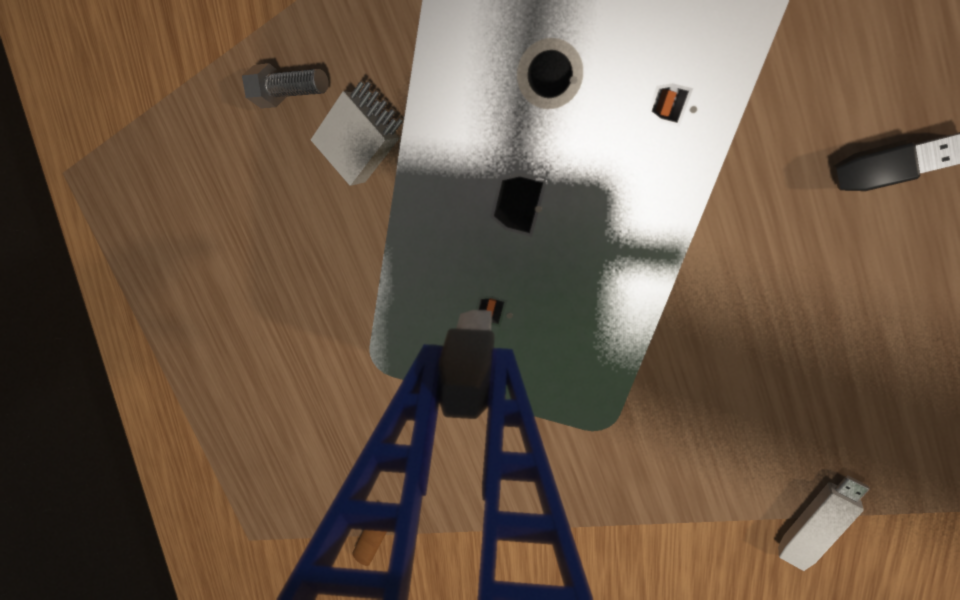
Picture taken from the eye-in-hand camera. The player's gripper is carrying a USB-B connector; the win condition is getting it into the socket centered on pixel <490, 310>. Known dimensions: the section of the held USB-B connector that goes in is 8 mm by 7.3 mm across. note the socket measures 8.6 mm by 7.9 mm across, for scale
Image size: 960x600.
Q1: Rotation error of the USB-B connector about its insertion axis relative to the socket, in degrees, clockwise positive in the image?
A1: -12
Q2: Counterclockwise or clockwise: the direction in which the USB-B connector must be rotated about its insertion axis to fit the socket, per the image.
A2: clockwise
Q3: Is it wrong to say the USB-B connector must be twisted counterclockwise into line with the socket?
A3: Yes
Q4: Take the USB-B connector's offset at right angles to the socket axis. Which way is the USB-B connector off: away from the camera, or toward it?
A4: toward
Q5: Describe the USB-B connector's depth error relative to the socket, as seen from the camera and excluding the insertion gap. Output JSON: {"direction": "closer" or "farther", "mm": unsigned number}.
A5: {"direction": "closer", "mm": 20.1}
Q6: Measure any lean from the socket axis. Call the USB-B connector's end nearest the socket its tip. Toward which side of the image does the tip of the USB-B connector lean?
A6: Left
